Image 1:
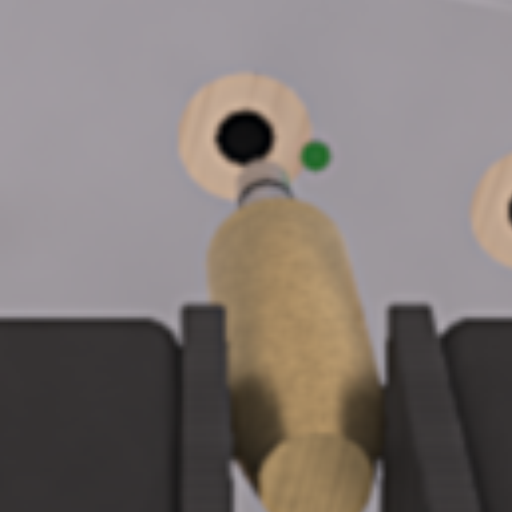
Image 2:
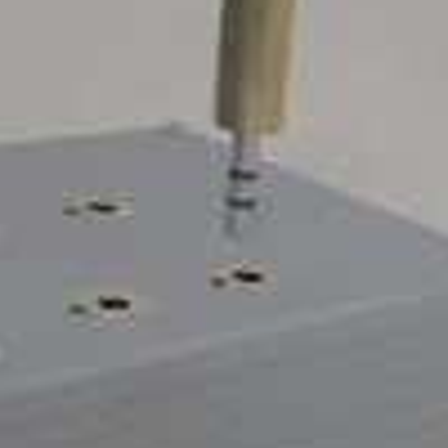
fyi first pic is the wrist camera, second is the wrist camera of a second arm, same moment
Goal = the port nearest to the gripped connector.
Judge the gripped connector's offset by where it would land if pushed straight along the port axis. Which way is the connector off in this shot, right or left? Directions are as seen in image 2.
It's off to the left.
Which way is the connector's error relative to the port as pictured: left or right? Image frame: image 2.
Left
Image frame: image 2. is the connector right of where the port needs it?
no
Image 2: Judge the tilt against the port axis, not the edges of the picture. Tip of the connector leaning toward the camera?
No
